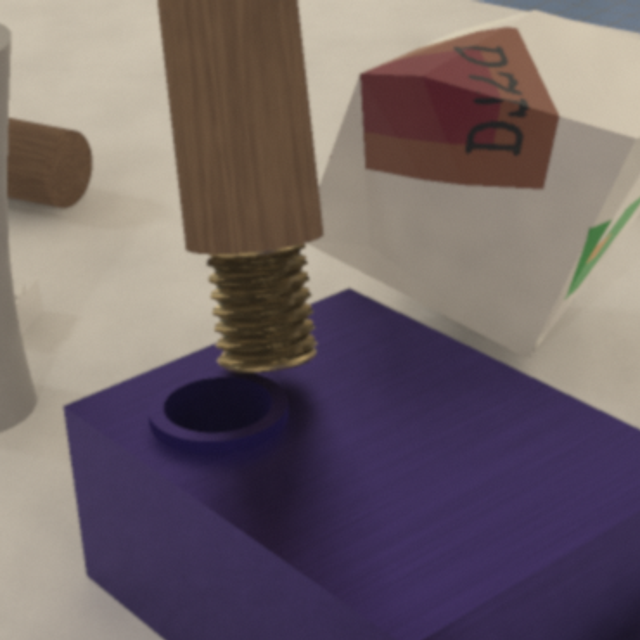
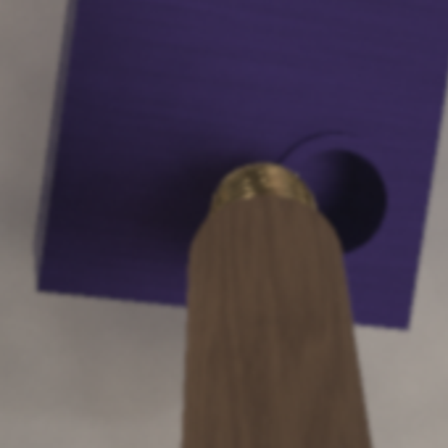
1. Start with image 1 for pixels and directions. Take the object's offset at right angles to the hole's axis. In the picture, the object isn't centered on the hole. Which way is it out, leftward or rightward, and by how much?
Rightward, 8.2 mm
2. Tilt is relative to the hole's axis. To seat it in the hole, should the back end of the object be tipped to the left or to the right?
right
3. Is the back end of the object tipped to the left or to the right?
left
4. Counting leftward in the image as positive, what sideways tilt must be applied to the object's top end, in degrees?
-2.8°
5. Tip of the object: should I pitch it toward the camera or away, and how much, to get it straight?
Away, 15.9°
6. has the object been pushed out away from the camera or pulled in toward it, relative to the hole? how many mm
pushed out away from the camera, 8.5 mm
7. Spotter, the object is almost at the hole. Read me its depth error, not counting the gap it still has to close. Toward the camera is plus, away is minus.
-8.5 mm
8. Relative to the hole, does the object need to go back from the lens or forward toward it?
Forward toward the lens, 8.5 mm.
